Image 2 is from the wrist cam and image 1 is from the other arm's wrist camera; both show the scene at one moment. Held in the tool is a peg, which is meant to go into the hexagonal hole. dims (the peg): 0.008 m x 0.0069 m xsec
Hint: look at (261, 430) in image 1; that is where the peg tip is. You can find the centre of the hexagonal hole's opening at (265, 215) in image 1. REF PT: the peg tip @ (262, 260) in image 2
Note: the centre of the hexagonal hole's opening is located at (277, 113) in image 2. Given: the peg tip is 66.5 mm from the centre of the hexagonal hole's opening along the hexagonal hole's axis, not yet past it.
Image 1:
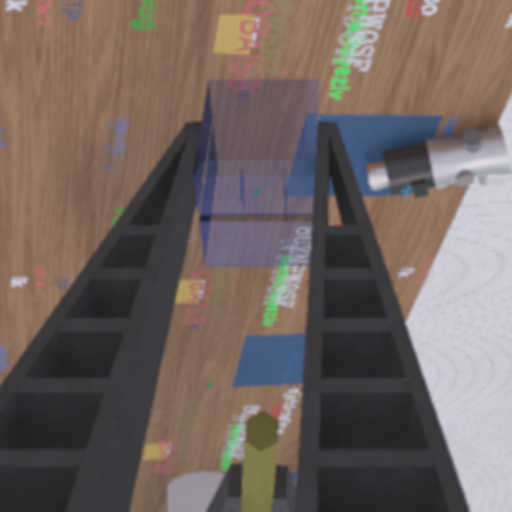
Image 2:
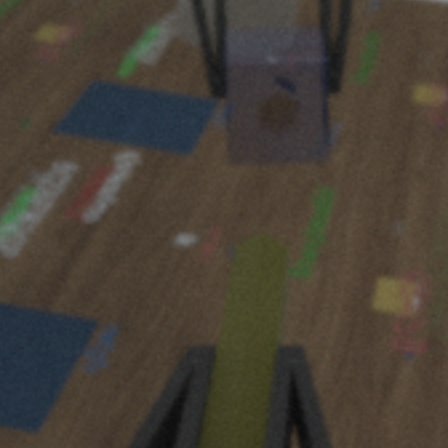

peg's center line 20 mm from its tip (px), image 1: (258, 472)
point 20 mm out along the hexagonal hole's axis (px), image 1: (270, 285)
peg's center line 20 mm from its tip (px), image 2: (251, 342)
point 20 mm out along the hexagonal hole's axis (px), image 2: (280, 151)
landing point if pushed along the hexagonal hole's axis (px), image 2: (257, 102)
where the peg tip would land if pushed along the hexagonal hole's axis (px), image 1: (243, 226)
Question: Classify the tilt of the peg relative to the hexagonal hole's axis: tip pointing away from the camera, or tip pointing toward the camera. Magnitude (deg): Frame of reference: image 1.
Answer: toward, 4°
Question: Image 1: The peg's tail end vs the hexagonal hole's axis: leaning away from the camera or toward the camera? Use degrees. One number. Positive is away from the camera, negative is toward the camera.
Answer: 4
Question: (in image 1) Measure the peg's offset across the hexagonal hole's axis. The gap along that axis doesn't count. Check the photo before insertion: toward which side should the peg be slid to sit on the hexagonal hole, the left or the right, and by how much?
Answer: The right, 4 mm
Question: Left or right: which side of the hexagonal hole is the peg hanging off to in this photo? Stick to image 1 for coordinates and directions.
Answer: left
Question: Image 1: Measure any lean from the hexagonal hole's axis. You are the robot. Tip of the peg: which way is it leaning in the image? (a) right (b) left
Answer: a
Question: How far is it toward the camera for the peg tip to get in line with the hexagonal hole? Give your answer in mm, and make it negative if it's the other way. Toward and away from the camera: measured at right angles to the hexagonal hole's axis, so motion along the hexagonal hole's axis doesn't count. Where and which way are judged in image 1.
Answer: -2
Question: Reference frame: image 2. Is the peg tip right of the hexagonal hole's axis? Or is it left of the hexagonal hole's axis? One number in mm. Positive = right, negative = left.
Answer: -4
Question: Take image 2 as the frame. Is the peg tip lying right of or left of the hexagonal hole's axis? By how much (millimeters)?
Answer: left, 4 mm
